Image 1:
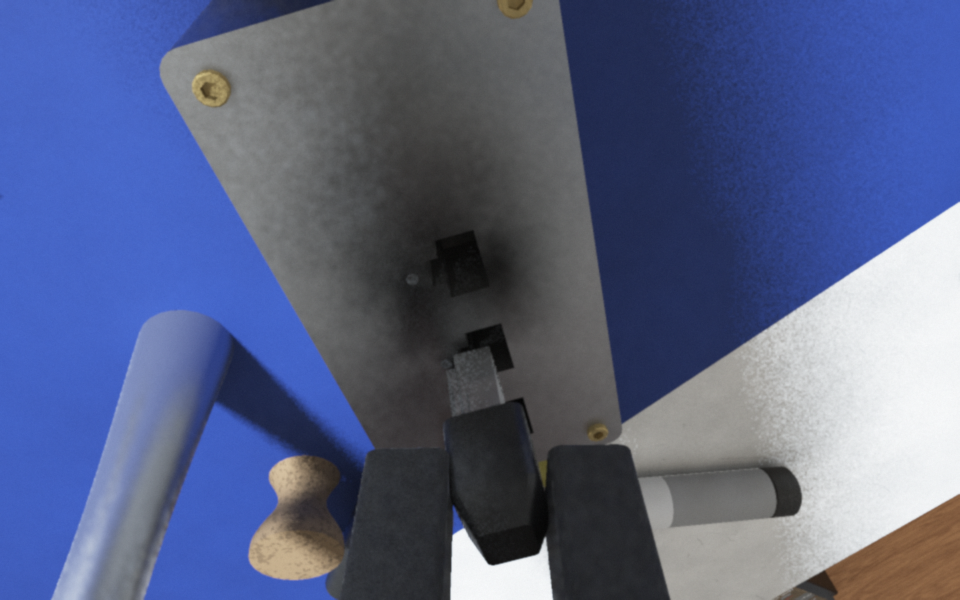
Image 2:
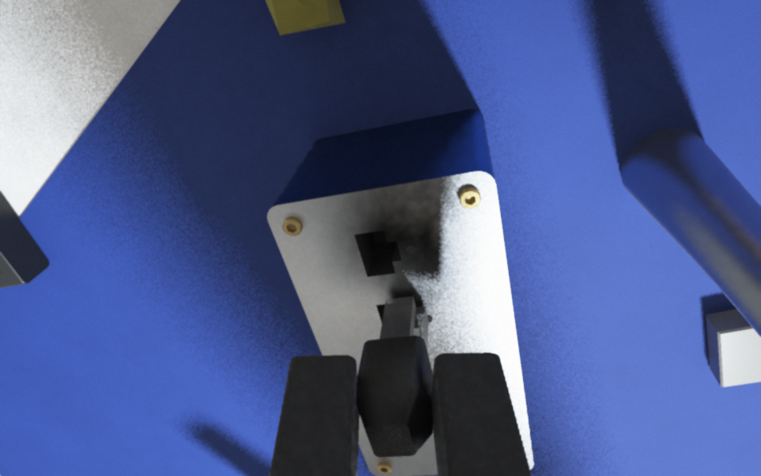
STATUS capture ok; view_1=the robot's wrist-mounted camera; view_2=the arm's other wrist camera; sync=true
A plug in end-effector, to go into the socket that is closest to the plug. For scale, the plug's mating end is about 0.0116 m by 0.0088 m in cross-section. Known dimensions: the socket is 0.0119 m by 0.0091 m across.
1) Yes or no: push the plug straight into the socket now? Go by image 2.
No. Shift the plug 2.1 mm left and 3.6 mm to the far side. Then push it straight in.
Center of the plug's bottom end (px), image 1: (478, 371)
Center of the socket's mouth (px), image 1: (490, 351)
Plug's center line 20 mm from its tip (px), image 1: (493, 459)
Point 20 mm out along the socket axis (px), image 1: (508, 436)
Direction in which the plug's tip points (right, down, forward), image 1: [-0.13, -0.62, 0.77]
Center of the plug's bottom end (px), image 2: (404, 316)
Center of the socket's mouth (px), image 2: (395, 322)
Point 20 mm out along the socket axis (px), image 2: (386, 384)
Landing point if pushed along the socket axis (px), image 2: (405, 312)
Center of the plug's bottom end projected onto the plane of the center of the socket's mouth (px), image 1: (477, 365)
